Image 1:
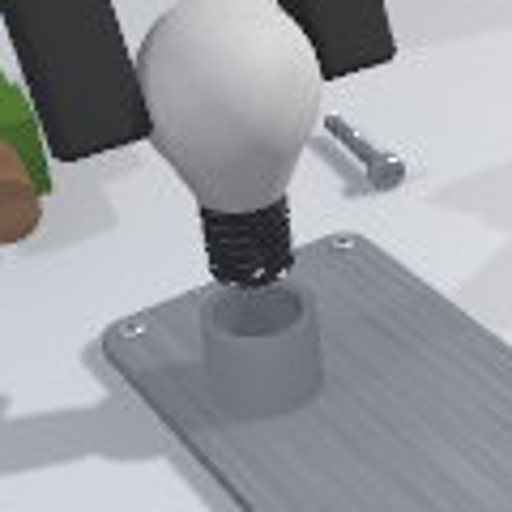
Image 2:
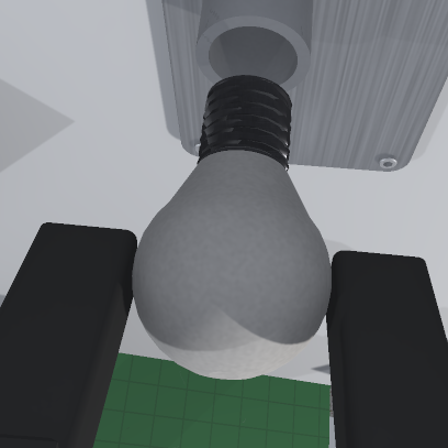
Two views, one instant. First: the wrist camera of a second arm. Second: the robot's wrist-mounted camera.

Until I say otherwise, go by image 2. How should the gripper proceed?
It's lined up and straight, so guide it straight in.
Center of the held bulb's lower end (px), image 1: (251, 265)
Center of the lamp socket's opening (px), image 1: (257, 310)
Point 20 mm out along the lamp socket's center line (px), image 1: (243, 204)
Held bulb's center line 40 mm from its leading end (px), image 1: (219, 27)
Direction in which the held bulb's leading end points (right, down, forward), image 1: [0.04, 0.79, 0.62]
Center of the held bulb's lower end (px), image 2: (249, 102)
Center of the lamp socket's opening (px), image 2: (253, 59)
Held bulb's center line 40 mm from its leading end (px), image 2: (226, 344)
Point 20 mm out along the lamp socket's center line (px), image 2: (243, 161)
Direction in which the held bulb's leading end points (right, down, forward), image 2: [0.06, -0.90, 0.43]
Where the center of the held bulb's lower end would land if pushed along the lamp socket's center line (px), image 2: (253, 59)
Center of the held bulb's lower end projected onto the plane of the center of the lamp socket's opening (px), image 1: (257, 310)
